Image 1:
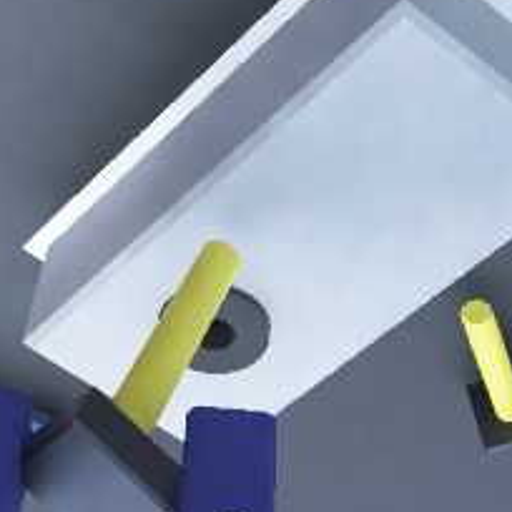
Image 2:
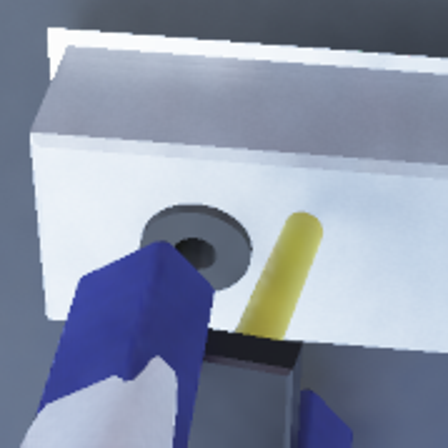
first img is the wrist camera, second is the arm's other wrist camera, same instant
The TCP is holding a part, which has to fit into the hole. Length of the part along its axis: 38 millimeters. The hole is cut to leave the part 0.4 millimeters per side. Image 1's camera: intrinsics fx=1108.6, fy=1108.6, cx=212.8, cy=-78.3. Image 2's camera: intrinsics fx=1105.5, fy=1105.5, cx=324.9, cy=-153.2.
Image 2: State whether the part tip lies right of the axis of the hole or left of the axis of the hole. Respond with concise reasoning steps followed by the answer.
Tip at (304, 228), hole at (194, 253)
Gap along the axis ≈ 4.3 mm
Pushed straight in, it lands at (306, 205)
Its miss has a component of 102.8 px right
Scale that way ≈ 7.11 px/mm
Offset = 102.8 / 7.11 = 14.5 mm
=> Right
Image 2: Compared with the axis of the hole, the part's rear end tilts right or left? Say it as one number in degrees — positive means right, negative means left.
-10
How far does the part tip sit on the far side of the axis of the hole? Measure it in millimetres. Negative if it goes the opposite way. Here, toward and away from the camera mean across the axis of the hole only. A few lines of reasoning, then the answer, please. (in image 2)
Image 2: tip at (304, 228), hole at (194, 253)
Image 1: tip at (222, 255), hole at (213, 334)
Let g be the gap along the axis, d the offset away from image 2's camera, and s the offset to the right in image 2
s ≈ 14.5 mm
In image 2 it looks -5.7 mm out along the axis: 0.75 g + 0.66 d - 0.04 s = -5.7
In image 1 it looks 0.4 mm across the axis (right is positive): 0.74 d + 0.67 s = 0.4
Solving: g = 4.3 mm, d = -12.6 mm
=> -12.6
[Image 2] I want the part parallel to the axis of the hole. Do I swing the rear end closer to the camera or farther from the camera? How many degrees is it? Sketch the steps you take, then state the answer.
If it were straight, the part would be seen about 47° from end-on
It's seen about 32° from end-on
Its rear end leans 47 - 32 = 15° closer to the camera, so its tip points farther from the camera
=> 15° farther
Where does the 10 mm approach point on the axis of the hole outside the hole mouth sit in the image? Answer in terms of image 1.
(209, 393)
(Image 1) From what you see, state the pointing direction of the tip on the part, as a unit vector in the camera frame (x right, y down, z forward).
[0.37, -0.38, 0.85]
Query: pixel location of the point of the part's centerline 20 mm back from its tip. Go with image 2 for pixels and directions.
(267, 316)
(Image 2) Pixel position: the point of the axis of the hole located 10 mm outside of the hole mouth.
(182, 311)
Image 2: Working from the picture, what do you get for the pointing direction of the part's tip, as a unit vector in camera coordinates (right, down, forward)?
[0.20, -0.18, 0.96]
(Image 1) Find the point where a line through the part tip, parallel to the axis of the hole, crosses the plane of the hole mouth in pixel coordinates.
(224, 232)
